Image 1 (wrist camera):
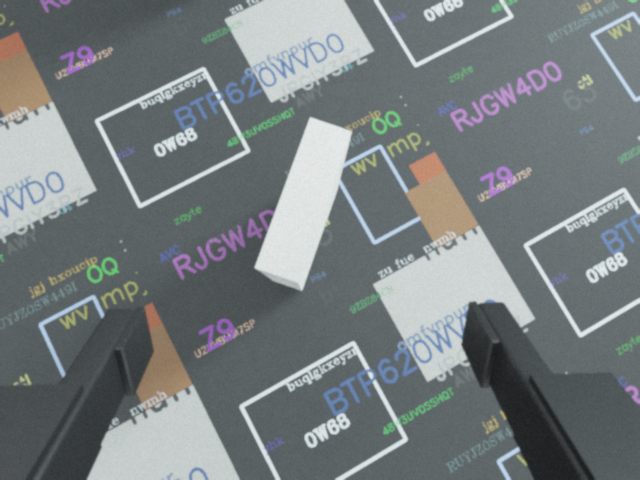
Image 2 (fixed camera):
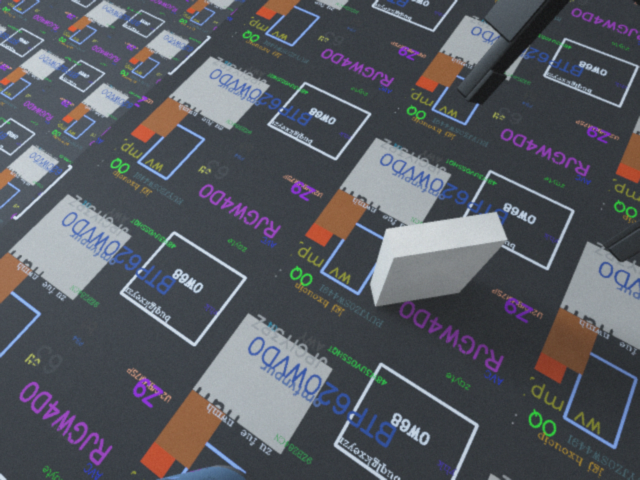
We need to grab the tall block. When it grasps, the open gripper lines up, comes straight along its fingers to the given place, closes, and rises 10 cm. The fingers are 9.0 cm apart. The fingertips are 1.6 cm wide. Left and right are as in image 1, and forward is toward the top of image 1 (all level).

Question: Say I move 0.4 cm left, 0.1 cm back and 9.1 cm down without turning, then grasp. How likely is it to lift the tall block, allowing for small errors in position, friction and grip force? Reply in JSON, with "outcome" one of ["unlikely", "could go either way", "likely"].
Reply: {"outcome": "unlikely"}

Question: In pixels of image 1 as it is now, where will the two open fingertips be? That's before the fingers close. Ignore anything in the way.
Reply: [207, 322] and [393, 318]
